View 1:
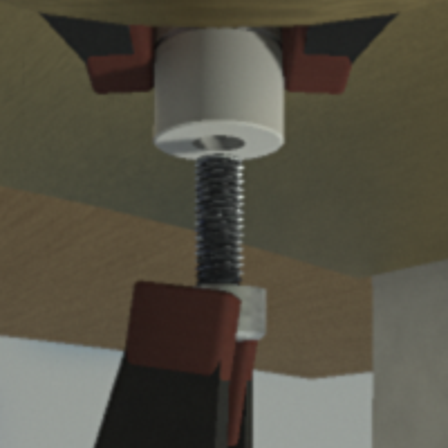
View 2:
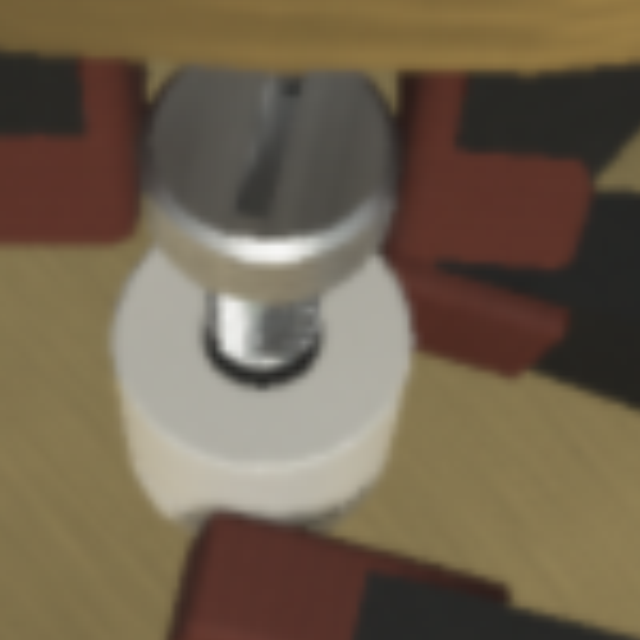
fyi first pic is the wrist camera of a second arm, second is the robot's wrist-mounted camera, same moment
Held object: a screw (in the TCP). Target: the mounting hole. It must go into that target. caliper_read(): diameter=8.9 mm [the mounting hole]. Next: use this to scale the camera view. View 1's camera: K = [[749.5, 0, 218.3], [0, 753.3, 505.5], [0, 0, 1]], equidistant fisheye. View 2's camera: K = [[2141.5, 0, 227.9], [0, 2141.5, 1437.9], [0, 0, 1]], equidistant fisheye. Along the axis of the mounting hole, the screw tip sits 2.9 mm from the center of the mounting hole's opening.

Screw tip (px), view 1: (218, 159)
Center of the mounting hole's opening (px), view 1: (218, 143)
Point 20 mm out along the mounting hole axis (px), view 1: (218, 259)
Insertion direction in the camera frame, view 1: [0.00, -0.99, -0.17]
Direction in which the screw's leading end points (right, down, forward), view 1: [0.00, -0.99, -0.17]
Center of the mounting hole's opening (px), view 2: (262, 333)
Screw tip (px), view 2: (262, 319)
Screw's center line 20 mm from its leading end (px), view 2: (267, 208)
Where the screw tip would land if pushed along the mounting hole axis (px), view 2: (262, 333)
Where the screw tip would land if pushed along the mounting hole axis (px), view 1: (218, 143)
